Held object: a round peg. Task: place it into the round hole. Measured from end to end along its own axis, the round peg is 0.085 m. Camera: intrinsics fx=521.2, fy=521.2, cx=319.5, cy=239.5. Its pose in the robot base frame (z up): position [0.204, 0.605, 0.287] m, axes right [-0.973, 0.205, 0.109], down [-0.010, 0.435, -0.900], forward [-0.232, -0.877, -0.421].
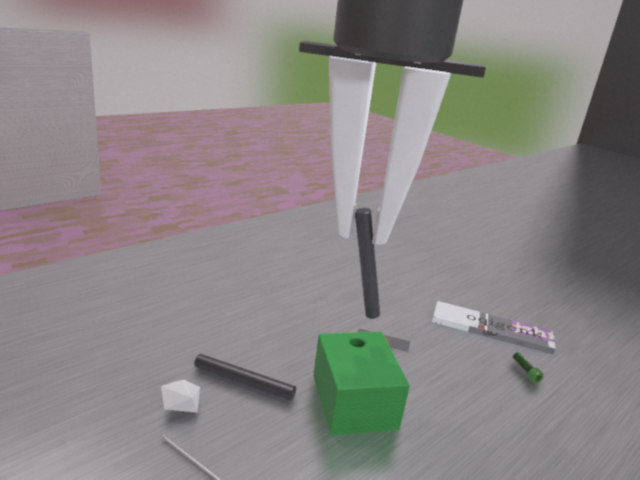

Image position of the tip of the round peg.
(372, 315)

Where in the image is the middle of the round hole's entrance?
(357, 341)

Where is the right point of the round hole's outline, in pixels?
(365, 343)

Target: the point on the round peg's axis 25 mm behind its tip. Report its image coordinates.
(370, 286)

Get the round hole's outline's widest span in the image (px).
16

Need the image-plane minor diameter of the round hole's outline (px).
9

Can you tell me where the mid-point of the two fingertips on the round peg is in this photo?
(362, 239)

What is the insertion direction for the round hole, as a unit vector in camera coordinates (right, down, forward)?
[-0.11, 0.90, 0.42]

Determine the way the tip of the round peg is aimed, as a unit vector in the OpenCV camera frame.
[0.12, 0.91, 0.40]

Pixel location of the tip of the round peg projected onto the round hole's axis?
(362, 311)

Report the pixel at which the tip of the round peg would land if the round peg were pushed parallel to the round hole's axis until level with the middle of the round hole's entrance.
(367, 345)

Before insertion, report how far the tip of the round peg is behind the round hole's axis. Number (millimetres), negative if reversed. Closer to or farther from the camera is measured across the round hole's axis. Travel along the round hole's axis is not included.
-2.0

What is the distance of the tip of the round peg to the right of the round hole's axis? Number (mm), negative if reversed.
8.2

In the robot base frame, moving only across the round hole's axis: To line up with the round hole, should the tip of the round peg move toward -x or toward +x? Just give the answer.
+x

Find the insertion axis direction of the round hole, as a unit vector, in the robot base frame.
[0.00, 0.00, -1.00]

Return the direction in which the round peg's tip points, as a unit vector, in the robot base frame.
[-0.22, 0.07, -0.97]

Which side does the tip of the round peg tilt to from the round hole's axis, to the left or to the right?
right

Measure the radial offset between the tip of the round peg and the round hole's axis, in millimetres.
8.4
